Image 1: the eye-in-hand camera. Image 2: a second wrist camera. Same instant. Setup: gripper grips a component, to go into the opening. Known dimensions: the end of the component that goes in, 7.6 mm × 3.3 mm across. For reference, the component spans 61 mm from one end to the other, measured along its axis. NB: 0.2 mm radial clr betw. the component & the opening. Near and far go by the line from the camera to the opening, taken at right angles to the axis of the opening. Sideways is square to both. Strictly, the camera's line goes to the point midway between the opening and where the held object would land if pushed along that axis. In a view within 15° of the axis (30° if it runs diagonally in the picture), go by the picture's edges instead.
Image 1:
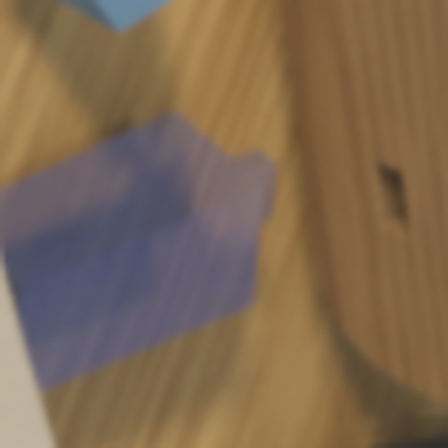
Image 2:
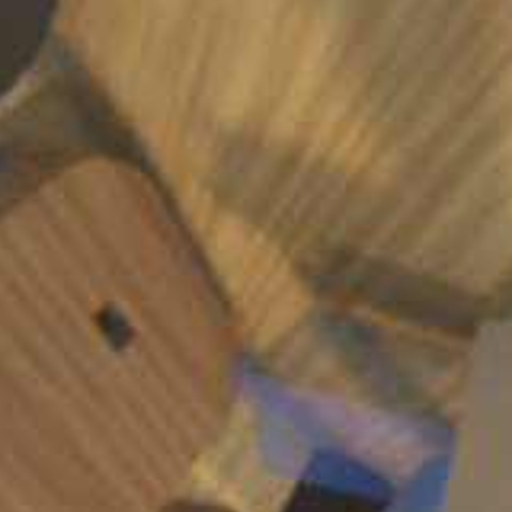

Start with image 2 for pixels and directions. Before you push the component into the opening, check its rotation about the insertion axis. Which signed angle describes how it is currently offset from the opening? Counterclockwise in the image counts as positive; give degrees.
-18°
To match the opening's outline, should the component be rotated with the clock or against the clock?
against
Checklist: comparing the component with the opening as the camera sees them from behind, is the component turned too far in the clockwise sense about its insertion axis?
Yes
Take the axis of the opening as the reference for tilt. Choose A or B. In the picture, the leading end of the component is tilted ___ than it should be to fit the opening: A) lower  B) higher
A
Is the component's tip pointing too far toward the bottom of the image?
Yes
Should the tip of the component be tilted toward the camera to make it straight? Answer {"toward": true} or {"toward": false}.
{"toward": false}
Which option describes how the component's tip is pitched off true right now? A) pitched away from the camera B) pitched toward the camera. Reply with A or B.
B
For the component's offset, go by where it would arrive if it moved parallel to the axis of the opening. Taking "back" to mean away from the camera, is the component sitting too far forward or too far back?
too far back
